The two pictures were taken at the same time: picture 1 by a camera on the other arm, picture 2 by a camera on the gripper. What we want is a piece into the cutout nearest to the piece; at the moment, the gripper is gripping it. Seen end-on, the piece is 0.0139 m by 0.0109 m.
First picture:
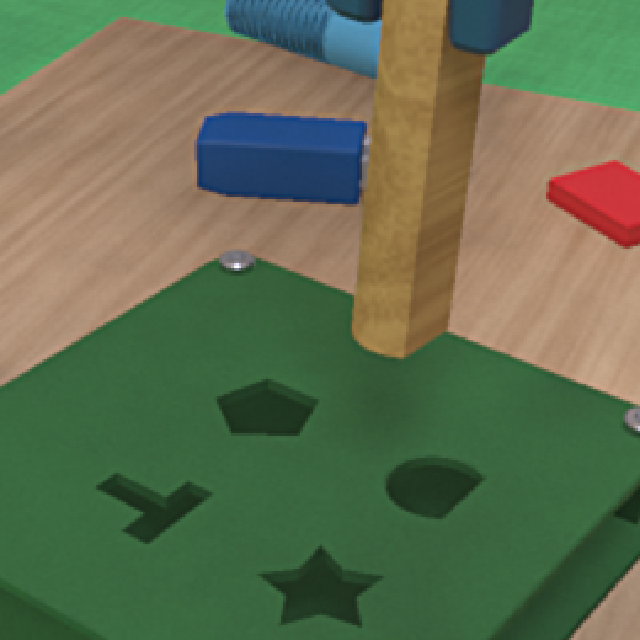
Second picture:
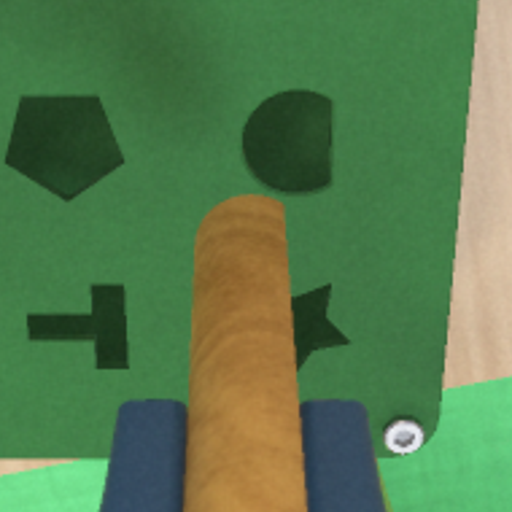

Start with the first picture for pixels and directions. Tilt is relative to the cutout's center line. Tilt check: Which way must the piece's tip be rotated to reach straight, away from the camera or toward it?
The tip must be rotated 3° away from the camera.
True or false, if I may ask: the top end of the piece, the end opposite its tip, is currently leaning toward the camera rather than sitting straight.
False
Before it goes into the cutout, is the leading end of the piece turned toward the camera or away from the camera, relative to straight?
toward
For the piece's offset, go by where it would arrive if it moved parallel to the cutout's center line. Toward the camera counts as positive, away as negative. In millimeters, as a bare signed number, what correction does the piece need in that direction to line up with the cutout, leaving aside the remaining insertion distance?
1.4
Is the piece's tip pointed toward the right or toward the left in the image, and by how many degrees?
Toward the left, 2°
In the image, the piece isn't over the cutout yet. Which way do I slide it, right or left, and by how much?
Right, 6.7 mm
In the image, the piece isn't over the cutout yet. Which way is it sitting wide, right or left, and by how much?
Left, 6.7 mm
